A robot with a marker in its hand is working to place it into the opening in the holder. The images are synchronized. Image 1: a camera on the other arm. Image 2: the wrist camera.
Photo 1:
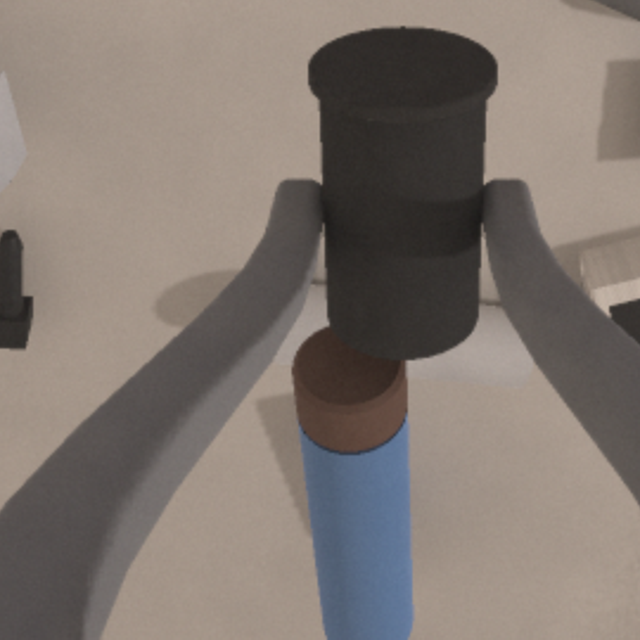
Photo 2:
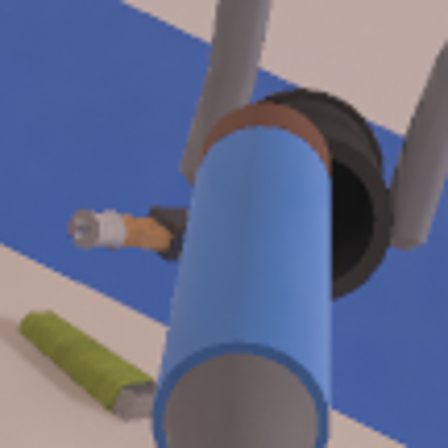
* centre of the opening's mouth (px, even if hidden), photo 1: (402, 309)
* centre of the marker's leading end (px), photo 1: (349, 362)
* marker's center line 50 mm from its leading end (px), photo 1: (361, 532)
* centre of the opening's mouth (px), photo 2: (307, 220)
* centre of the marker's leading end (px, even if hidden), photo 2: (264, 163)
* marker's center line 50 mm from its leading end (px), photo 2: (251, 302)
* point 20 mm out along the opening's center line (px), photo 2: (311, 247)
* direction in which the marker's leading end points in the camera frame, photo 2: [0.05, -0.41, 0.91]
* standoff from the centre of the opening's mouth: 5.3 mm
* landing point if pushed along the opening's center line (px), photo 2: (264, 158)
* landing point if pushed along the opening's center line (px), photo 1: (348, 336)
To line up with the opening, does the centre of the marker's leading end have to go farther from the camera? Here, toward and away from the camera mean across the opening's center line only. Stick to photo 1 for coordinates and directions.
yes
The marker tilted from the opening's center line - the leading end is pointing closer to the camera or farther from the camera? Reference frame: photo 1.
closer
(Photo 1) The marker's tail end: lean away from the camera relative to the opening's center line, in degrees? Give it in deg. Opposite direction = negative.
+11
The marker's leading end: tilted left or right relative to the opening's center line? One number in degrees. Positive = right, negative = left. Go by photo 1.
-1
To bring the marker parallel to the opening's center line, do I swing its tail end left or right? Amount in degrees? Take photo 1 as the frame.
left, 1°
